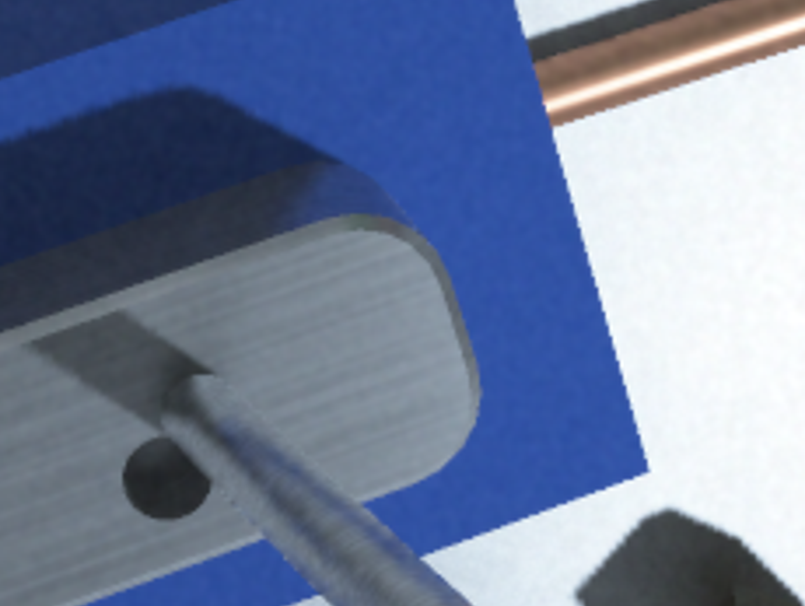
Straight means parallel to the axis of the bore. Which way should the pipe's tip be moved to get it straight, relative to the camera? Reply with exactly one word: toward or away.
away

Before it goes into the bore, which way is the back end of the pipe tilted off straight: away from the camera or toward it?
The back end is tilted 3° away from the camera.

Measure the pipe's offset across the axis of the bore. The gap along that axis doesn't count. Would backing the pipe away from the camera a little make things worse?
No

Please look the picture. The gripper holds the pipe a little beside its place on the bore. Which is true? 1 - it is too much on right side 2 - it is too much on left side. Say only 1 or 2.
1

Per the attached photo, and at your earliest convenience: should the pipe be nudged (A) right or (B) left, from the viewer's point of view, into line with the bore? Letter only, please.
B

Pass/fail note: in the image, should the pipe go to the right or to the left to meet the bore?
To the left

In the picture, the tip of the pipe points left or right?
left
